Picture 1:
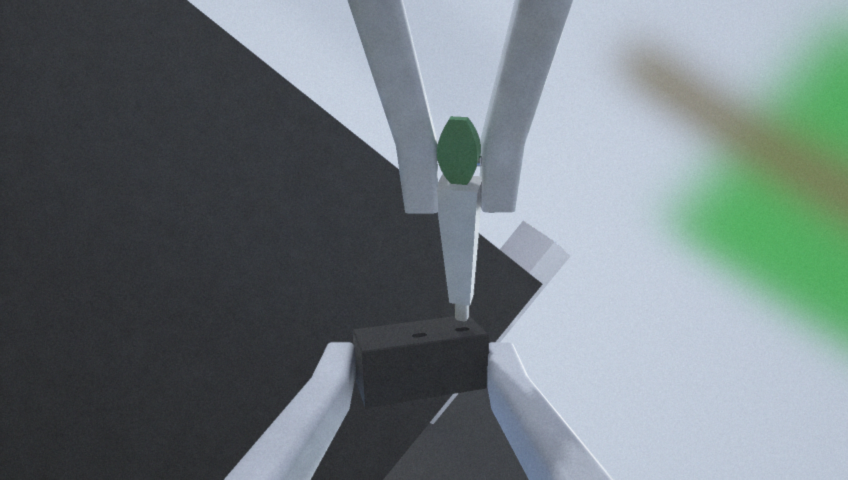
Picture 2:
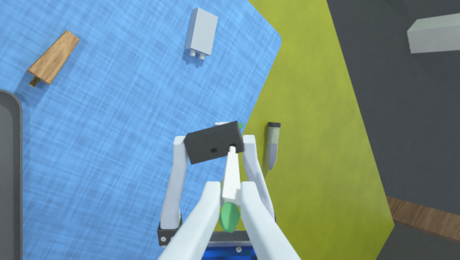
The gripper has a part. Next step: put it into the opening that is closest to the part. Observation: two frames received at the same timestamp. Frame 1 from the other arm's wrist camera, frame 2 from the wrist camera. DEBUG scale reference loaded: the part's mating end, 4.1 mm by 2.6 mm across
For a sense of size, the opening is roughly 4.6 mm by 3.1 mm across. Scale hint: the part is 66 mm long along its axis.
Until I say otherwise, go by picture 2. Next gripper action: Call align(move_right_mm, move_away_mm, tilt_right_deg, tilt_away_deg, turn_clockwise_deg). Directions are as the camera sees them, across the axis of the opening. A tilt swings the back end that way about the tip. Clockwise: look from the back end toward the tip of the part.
align(0.1, -0.1, -1, -21, -31)
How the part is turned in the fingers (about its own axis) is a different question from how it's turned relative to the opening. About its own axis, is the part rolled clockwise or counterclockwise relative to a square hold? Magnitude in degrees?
Can't tell exactly from this view: probably between 42.0° clockwise and 1.0° counterclockwise. I'd look again from closer, or from another side.
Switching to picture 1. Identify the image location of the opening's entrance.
(462, 329)
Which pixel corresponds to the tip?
(461, 318)
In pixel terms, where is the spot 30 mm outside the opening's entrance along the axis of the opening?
(459, 235)
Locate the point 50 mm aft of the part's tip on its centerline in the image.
(459, 175)
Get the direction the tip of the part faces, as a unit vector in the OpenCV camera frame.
[0.05, 0.83, 0.56]
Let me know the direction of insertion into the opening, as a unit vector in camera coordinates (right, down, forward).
[0.04, 0.97, 0.22]
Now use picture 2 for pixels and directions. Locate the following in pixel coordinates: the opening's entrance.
(232, 145)
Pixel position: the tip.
(232, 147)
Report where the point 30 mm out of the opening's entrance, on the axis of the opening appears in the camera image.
(231, 162)
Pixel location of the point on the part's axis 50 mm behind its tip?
(229, 206)
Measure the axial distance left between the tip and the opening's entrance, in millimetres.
4 mm
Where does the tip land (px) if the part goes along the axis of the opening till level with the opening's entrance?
(232, 145)
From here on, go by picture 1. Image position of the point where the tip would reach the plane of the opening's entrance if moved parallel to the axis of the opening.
(461, 329)
